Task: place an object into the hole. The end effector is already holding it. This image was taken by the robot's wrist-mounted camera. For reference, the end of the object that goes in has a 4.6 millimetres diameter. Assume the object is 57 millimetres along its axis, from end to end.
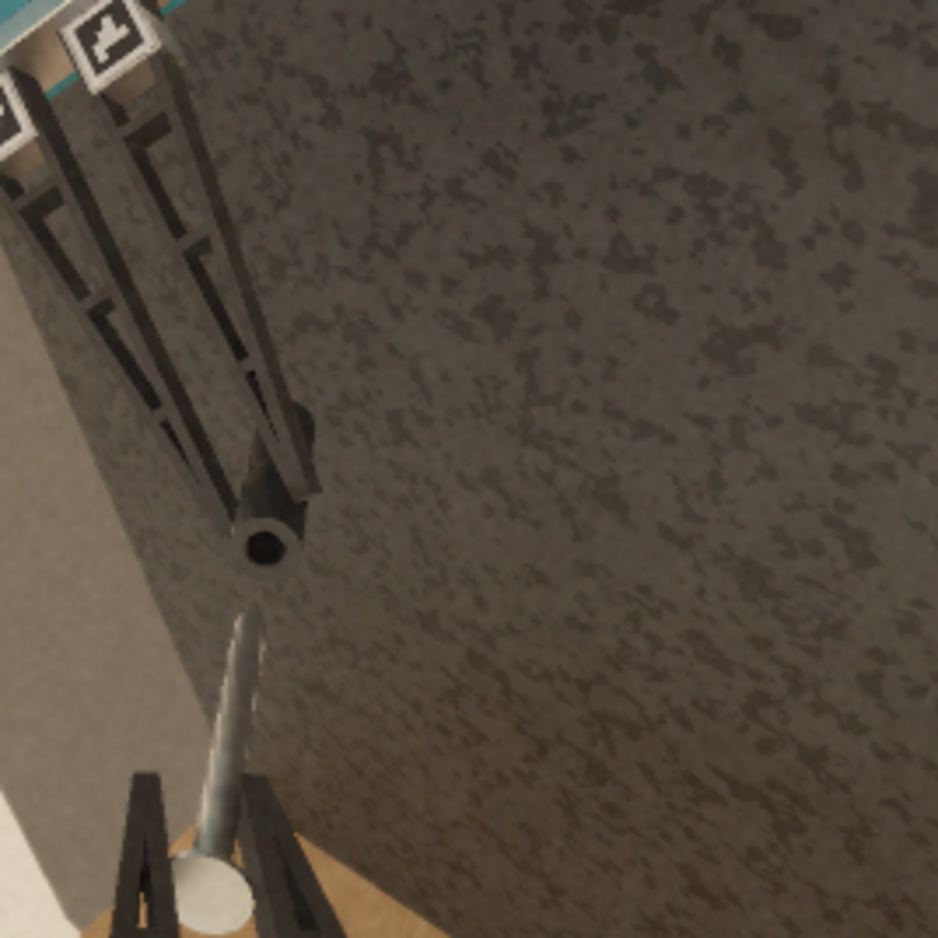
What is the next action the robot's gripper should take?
It's lined up and straight, so slide it straight in.
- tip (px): [255, 601]
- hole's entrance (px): [265, 549]
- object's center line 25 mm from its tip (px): [237, 704]
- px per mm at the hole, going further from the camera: 5.3
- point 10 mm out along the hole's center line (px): [259, 582]
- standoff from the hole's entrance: 15 mm
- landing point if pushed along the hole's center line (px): [263, 551]
